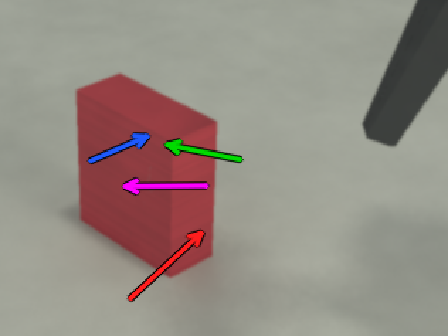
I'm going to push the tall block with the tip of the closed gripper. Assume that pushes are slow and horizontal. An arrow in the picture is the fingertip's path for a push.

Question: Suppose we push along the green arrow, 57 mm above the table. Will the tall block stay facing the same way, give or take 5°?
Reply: No
